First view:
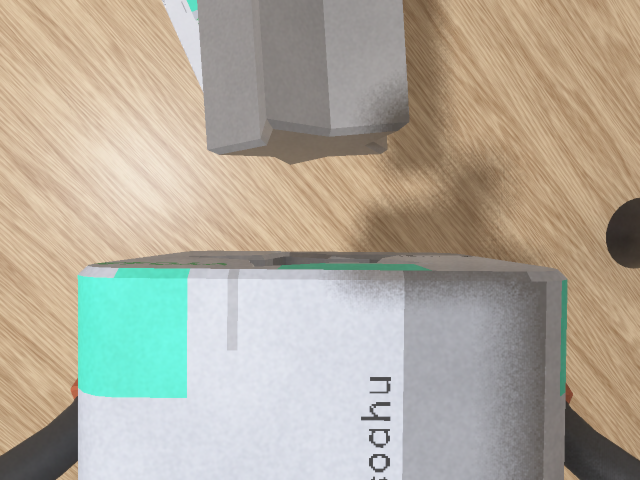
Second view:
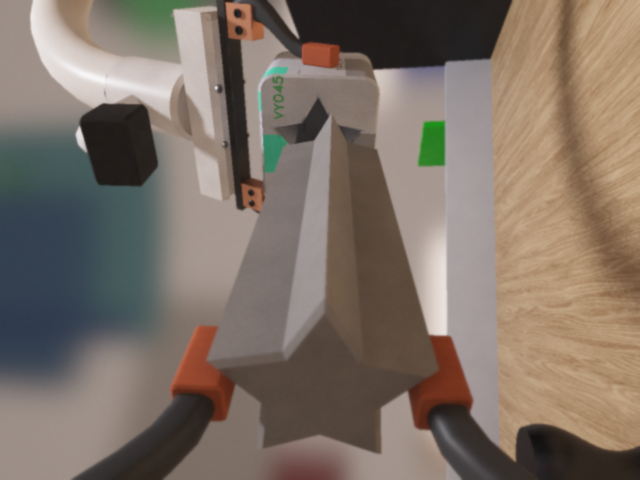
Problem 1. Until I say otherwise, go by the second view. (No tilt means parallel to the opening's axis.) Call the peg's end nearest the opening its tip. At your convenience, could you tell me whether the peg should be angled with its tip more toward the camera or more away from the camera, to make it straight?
Toward
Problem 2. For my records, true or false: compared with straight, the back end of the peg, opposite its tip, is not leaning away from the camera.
True
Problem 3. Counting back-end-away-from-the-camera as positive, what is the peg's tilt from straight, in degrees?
-4 degrees
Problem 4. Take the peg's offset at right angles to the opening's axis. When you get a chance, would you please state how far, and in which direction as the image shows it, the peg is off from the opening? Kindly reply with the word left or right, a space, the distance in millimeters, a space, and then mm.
right 6.7 mm
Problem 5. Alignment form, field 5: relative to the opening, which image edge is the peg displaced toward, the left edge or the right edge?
Right edge
